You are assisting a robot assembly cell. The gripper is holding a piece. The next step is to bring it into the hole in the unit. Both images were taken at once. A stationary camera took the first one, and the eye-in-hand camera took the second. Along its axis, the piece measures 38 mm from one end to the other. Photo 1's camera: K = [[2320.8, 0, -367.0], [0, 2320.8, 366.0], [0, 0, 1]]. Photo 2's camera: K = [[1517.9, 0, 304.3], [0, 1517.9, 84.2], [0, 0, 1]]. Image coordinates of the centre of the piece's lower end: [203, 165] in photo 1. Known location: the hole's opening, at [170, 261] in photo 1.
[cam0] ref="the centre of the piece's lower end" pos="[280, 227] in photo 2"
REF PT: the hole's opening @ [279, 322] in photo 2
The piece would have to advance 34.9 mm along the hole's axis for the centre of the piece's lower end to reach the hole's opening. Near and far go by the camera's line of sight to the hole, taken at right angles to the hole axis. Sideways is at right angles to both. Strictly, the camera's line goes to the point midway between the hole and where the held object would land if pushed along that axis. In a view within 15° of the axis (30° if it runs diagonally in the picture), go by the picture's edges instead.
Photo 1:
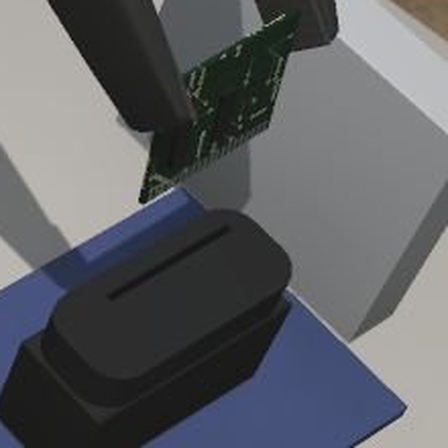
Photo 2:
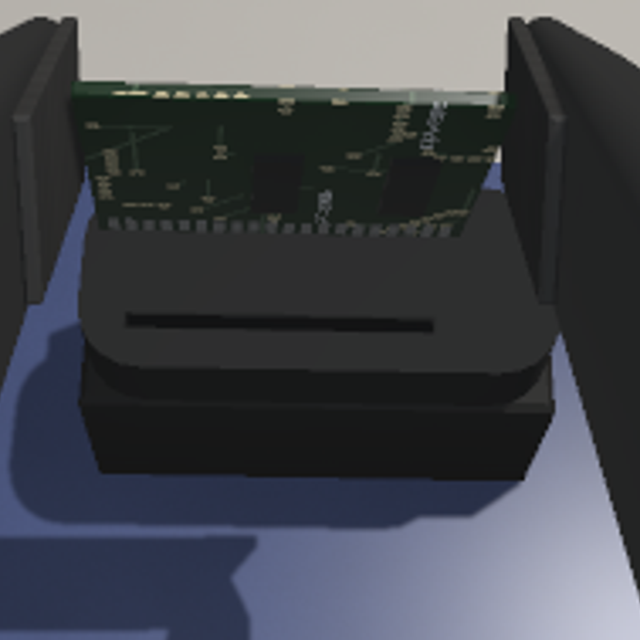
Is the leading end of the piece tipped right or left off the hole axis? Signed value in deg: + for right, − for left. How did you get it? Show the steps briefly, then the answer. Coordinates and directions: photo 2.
Leading end at [280, 227]
30 mm back along its center line: [292, 127]
If it were straight, that would be at [282, 93]
The difference has a component of 10.4 px right
At about 10.11 px/mm, that's 10.4 / 10.11 = 1.0 mm
Its rear end leans asin(1.0 / 30) = 2° that way, so its leading end points left
Answer: -2
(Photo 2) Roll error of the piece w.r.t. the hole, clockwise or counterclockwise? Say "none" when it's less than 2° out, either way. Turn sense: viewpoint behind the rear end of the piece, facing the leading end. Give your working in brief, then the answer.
Across its leading end, its midline runs from [101, 223] to [457, 231]
Matched to the hole, that would run from [101, 221] to [457, 233]
So it's rolled about 1° counterclockwise
Answer: none
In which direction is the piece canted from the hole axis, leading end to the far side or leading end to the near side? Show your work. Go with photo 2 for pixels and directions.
Leading end at [280, 227]
30 mm back along its center line: [292, 127]
If it were straight, that would be at [282, 93]
The difference has a component of 32.7 px to the near side
At about 8.69 px/mm, that's 32.7 / 8.69 = 3.8 mm
Its rear end leans asin(3.8 / 30) = 7° that way, so its leading end points to the far side
Answer: far side
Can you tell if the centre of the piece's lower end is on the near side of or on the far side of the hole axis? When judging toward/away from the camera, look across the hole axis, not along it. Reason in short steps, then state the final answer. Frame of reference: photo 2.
Photo 2: leading end at [280, 227], hole at [279, 322]
Photo 1: leading end at [203, 165], hole at [170, 261]
Let g be the gap along the axis, d the offset away from photo 2's camera, and s the offset to the right in photo 2
s ≈ 0.0 mm
In photo 2 it looks 10.9 mm out along the axis: 0.39 g + 0.92 d = 10.9
In photo 1 it looks 23.9 mm out along the axis: 0.66 g - 0.34 d - 0.67 s = 23.9
Solving: g = 34.7 mm, d = -2.9 mm
Answer: near side
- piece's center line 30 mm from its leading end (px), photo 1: [227, 73]
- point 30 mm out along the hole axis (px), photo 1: [205, 186]
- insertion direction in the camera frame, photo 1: [-0.09, 0.56, 0.82]
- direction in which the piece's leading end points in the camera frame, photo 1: [0.01, 0.63, 0.78]
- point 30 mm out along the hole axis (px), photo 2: [280, 224]
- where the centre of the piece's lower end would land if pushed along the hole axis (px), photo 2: [278, 341]
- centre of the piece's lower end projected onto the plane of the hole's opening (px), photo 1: [162, 253]
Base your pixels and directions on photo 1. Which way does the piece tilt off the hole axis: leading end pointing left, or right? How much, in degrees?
right, 7°
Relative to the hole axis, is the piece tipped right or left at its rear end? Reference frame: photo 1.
left
